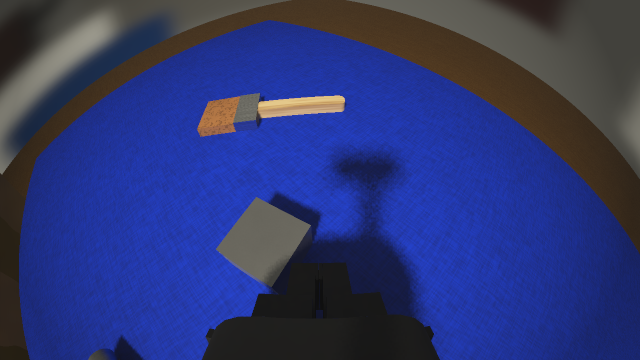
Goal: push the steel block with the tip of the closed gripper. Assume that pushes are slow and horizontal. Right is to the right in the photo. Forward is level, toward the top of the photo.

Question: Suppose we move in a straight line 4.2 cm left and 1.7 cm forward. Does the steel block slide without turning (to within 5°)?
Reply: No

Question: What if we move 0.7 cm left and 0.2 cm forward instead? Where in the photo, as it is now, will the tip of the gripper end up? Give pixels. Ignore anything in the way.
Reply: (307, 276)

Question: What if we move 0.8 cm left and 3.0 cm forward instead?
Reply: (307, 233)

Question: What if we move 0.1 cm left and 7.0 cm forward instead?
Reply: (318, 182)

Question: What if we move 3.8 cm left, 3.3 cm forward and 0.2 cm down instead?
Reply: (262, 229)
